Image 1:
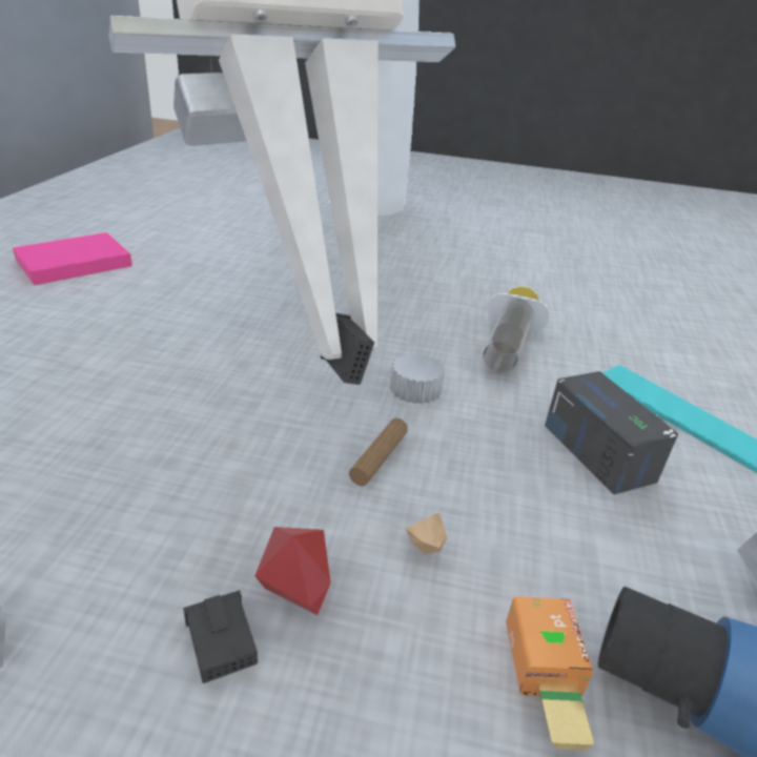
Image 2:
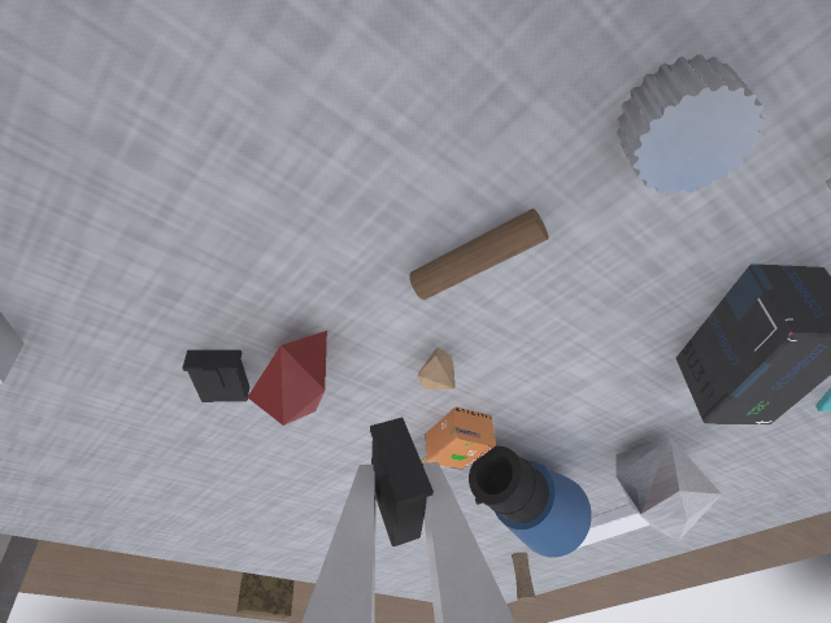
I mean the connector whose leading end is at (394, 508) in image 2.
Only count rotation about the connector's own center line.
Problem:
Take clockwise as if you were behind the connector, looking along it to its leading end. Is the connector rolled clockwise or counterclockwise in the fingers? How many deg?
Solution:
17° counterclockwise
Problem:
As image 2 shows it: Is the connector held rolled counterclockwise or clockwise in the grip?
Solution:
counterclockwise
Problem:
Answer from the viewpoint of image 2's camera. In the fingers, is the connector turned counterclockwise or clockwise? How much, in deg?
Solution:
17° counterclockwise
